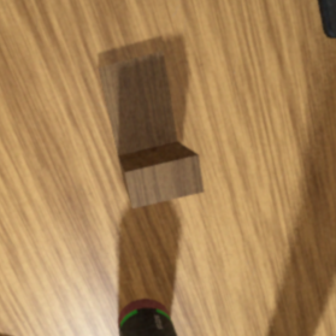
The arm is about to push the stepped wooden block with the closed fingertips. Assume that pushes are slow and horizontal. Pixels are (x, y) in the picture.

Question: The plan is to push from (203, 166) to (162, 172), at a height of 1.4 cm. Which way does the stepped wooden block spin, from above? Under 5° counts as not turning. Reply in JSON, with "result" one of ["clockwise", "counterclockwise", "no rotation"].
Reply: {"result": "clockwise"}
